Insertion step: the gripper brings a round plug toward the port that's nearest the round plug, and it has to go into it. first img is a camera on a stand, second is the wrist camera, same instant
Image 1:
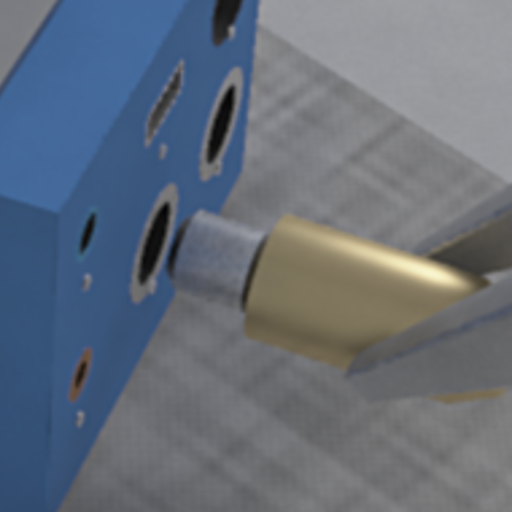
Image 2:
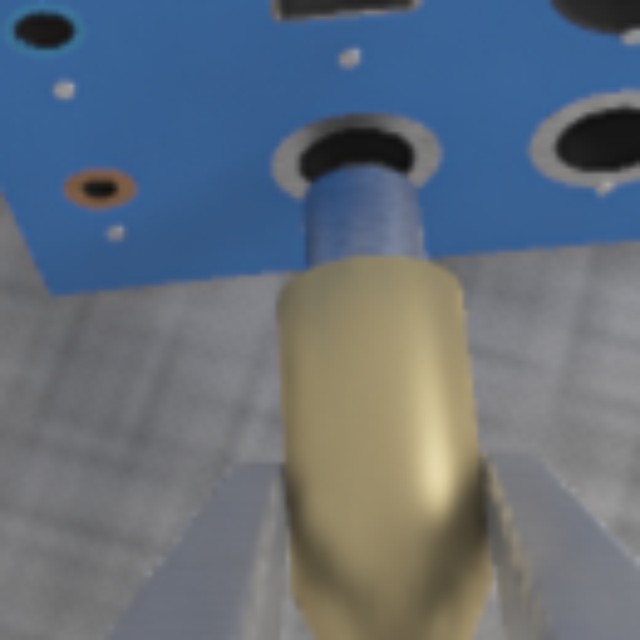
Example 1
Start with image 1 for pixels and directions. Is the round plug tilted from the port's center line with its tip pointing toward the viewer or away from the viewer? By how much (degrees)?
away, 0.8 deg

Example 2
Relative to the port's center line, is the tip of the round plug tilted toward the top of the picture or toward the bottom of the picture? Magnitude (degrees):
up, 0.7 deg
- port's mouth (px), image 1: (154,243)
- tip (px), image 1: (177,246)
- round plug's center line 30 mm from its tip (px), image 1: (372,310)
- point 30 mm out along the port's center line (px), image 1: (349,304)
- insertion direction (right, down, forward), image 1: [-0.95, -0.29, 0.14]
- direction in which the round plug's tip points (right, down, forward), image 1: [-0.94, -0.30, 0.15]
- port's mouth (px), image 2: (356,161)
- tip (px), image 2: (359,185)
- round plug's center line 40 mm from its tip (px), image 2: (389,547)
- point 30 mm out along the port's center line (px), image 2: (384,417)
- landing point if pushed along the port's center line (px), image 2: (356,157)
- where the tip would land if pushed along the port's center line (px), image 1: (154,239)
